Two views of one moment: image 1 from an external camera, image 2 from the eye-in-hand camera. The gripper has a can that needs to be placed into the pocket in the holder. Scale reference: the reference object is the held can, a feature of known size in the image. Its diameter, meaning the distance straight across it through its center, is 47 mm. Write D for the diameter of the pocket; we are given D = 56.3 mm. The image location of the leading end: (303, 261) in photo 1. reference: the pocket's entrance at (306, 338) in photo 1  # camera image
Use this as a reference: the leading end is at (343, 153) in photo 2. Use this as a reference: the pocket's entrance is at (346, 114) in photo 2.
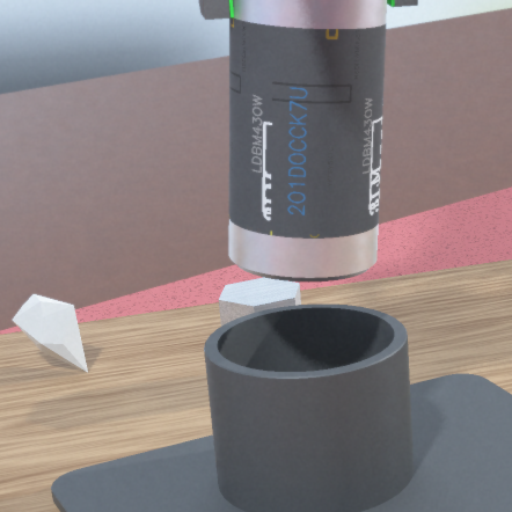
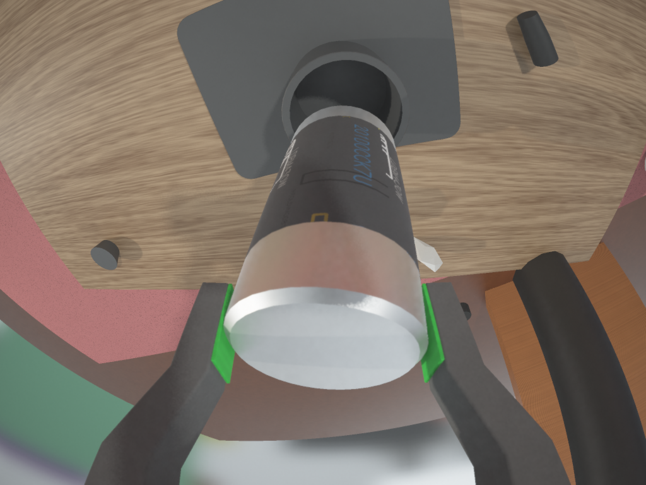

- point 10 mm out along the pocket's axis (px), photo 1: (304, 308)
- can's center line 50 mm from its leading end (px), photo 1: (306, 106)
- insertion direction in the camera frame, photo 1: [0.02, 0.93, 0.37]
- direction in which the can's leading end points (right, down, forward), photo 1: [-0.06, 0.94, 0.34]
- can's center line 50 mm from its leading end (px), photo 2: (336, 224)
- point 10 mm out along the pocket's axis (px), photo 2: (348, 121)
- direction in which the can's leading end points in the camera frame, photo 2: [0.09, -0.69, 0.72]
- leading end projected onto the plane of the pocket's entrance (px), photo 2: (340, 134)
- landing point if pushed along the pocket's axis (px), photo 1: (308, 325)
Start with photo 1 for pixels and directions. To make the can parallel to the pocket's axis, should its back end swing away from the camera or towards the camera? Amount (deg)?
towards, 1 deg
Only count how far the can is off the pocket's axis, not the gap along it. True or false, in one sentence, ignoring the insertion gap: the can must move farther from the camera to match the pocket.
False, it must not move farther from the camera.
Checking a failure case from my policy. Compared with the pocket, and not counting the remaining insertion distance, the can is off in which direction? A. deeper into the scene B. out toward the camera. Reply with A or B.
A
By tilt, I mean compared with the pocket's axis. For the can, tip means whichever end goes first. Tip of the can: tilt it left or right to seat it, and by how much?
Right by 5°
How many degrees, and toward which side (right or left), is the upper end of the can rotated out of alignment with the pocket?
5° to the right
